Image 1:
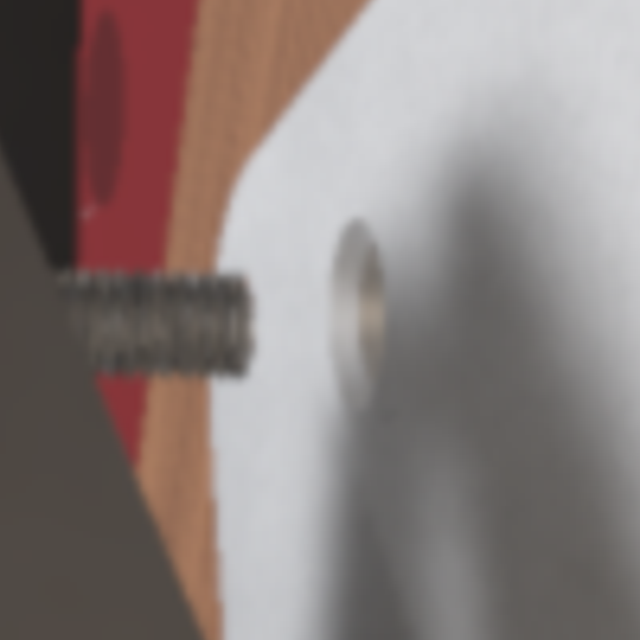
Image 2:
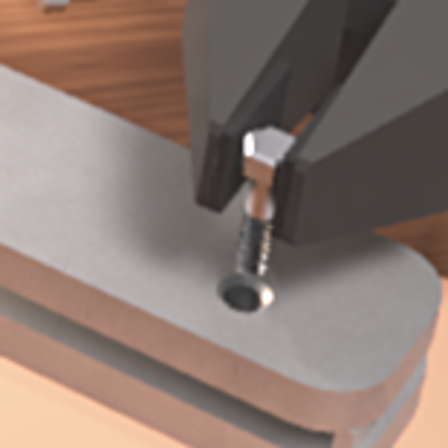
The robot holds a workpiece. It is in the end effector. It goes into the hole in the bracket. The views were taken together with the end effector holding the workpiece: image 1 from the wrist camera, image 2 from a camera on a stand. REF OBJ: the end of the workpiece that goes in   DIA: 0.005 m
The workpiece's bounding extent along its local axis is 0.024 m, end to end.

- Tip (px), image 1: (243, 326)
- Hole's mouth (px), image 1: (355, 313)
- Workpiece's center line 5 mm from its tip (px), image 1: (129, 324)
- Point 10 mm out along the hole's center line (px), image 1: (127, 311)
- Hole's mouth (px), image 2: (243, 293)
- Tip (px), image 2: (250, 266)
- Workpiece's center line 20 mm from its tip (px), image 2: (269, 164)
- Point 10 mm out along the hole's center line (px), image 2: (253, 243)
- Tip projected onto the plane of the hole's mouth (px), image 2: (245, 291)
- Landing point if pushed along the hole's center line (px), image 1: (357, 327)

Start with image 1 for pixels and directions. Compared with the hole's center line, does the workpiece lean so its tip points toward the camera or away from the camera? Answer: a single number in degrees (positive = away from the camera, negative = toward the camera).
0

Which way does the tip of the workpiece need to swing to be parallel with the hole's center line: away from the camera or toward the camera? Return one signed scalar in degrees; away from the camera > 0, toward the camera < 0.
0
